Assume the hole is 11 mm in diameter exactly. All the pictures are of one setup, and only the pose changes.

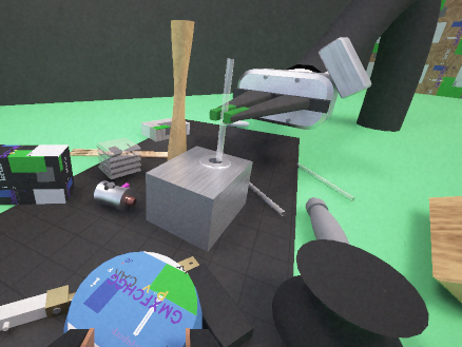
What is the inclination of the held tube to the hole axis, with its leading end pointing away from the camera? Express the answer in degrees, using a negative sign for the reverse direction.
0

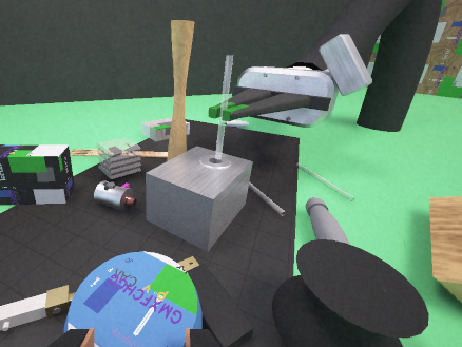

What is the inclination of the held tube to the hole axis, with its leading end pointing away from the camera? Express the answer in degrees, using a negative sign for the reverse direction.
0

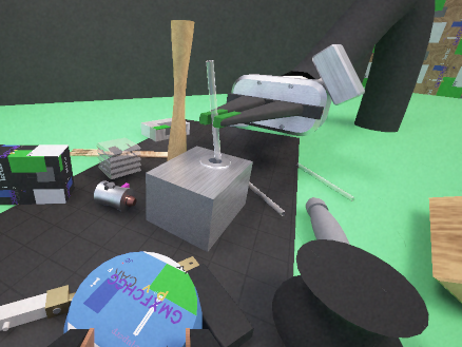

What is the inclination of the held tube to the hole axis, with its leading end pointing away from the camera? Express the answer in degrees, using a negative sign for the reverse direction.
12

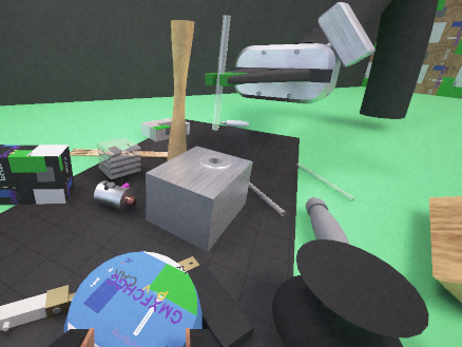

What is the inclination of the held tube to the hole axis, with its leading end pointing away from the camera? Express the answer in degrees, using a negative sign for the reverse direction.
0

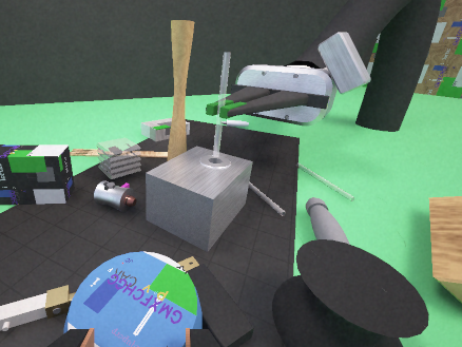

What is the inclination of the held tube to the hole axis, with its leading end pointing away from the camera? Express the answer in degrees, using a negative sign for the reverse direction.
0

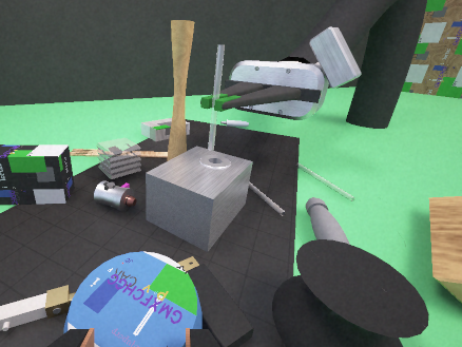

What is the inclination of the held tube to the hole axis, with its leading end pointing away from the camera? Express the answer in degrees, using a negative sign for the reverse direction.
0

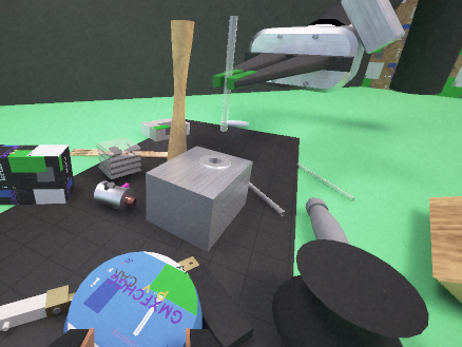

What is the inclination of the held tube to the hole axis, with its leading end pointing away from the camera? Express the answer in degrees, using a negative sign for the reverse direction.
6

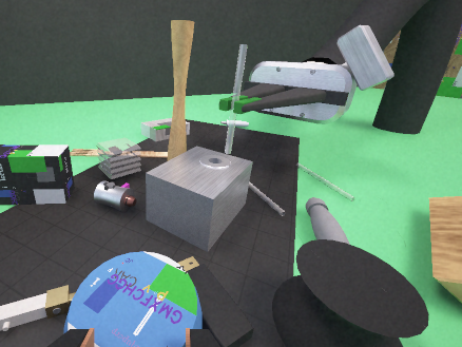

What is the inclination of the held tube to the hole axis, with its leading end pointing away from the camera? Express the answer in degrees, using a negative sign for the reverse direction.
0
